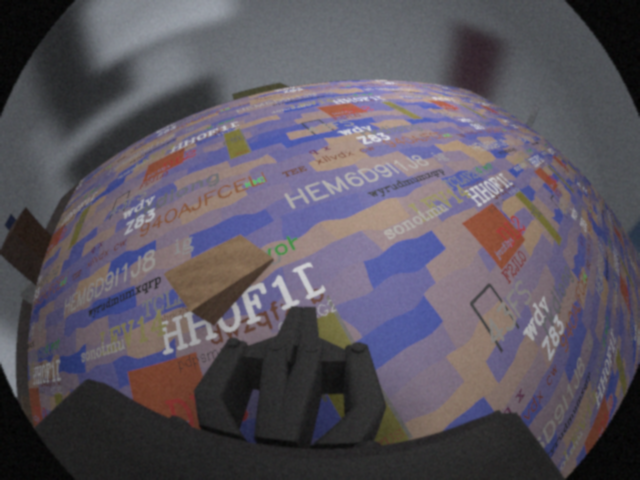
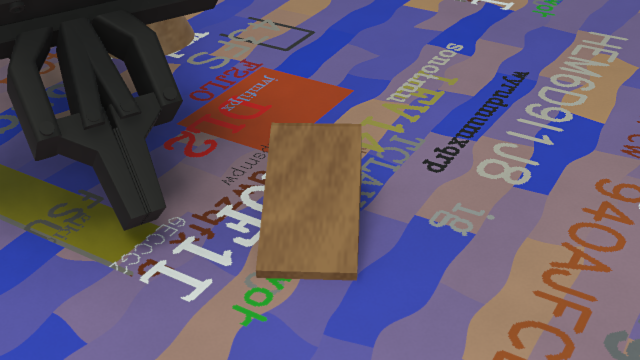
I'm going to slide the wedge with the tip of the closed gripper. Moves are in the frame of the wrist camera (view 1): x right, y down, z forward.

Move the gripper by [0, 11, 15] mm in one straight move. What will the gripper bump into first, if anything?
The table

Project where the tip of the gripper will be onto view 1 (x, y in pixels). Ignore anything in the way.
[307, 329]

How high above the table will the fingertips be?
-12 mm
